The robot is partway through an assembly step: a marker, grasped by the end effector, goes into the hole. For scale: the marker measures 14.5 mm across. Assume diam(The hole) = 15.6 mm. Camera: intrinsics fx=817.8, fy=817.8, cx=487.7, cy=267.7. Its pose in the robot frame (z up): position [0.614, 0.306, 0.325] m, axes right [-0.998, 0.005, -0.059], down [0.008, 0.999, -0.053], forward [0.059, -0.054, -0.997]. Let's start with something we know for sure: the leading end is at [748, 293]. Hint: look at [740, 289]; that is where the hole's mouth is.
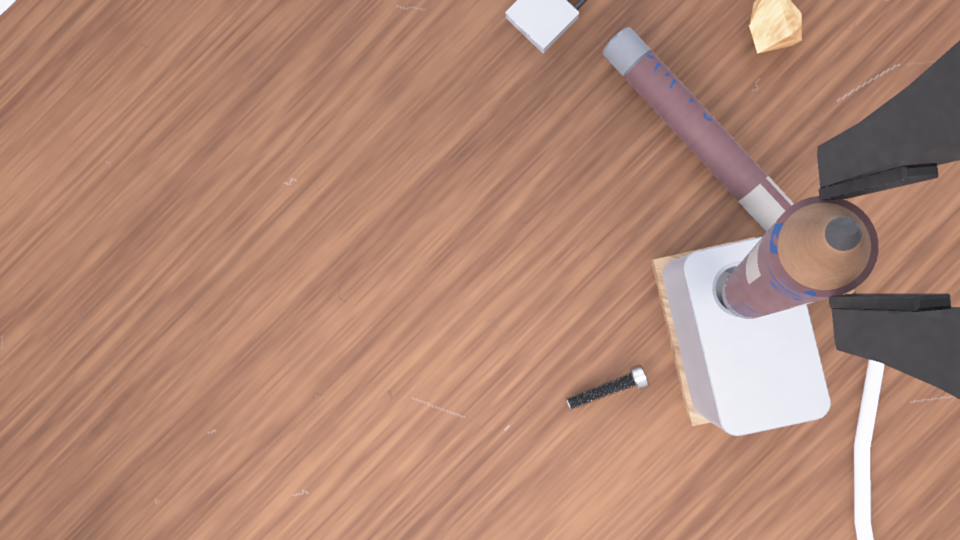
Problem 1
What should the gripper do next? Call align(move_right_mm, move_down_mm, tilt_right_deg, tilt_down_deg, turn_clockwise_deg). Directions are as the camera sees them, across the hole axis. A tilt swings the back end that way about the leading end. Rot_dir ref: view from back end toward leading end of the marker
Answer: align(6.8, -2.3, 9, 2, 0)
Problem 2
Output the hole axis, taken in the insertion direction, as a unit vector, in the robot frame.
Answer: [0.00, 0.00, -1.00]
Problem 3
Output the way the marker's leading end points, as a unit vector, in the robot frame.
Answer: [-0.16, 0.04, -0.99]
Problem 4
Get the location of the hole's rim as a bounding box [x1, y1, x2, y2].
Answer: [716, 265, 764, 312]
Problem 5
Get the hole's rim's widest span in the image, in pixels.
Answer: 48
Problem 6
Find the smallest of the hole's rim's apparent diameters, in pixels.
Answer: 47
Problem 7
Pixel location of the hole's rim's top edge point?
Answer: [740, 265]
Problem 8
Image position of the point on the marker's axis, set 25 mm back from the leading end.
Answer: [757, 287]
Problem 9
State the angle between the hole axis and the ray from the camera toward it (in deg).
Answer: 14
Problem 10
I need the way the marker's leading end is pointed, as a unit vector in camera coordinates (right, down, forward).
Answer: [0.22, 0.09, 0.97]
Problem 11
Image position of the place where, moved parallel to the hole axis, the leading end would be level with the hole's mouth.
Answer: [719, 296]
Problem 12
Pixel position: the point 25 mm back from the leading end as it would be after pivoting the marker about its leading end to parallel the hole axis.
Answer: [773, 291]
